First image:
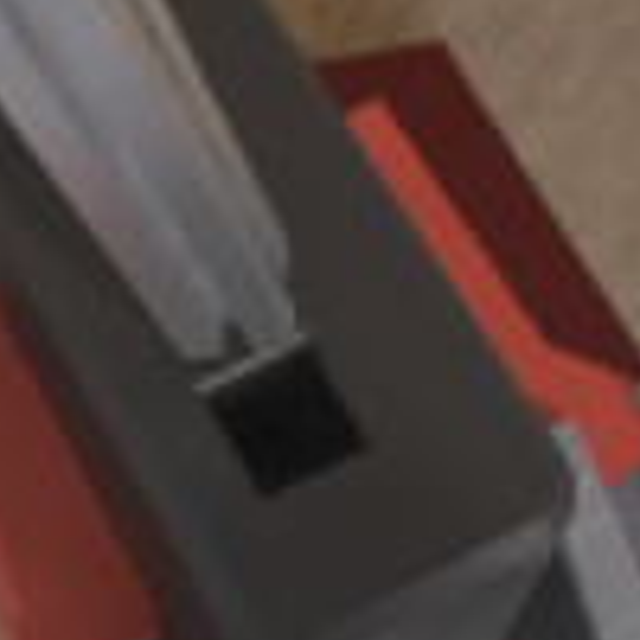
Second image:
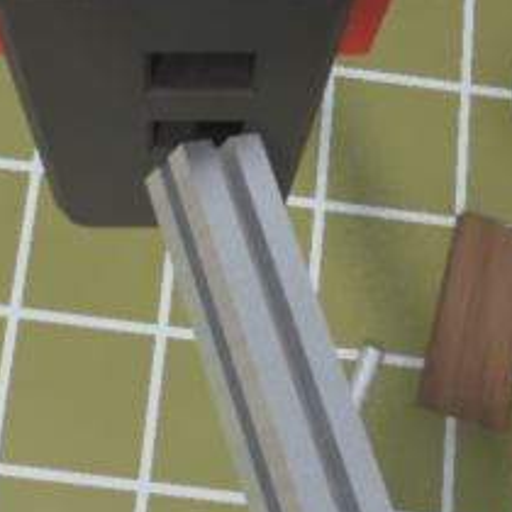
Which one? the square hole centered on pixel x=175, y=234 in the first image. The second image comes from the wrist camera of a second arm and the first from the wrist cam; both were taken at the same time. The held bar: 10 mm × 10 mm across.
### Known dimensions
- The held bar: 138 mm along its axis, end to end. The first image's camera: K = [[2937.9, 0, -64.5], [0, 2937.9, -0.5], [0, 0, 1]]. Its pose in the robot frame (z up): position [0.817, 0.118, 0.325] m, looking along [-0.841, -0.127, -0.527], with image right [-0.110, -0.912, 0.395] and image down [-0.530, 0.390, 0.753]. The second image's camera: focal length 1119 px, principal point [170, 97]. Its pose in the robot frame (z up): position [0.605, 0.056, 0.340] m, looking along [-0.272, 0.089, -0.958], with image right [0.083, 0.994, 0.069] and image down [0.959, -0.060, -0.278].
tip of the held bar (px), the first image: [235, 299]
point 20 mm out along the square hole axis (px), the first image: [194, 138]
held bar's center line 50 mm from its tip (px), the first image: [130, 126]
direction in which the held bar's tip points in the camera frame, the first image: [0.25, 0.35, 0.90]
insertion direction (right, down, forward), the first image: [-0.01, 0.49, 0.87]
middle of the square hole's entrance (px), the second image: [197, 138]
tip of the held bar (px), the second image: [201, 156]
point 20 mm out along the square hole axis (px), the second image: [199, 300]
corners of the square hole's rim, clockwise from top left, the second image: [152, 122], [245, 122], [240, 153], [153, 153]
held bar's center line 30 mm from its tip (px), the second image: [289, 419]
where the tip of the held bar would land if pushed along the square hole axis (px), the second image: [200, 109]
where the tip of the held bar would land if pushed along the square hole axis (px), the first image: [229, 324]

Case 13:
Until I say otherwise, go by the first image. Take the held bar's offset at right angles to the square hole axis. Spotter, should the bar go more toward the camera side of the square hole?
No

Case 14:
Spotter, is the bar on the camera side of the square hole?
Yes

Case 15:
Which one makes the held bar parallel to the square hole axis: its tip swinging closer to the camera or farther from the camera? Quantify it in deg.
closer, 11.6°

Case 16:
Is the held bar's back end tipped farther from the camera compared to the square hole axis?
no

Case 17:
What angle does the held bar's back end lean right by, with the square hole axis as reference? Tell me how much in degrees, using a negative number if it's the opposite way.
-12.6

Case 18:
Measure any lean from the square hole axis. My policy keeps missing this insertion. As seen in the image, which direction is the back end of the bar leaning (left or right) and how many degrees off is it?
Left, 12.6 degrees

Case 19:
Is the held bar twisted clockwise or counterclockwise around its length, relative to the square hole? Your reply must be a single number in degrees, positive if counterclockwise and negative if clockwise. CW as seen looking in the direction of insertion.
-25.1

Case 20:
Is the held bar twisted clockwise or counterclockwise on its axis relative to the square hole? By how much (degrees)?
clockwise, 25.1°
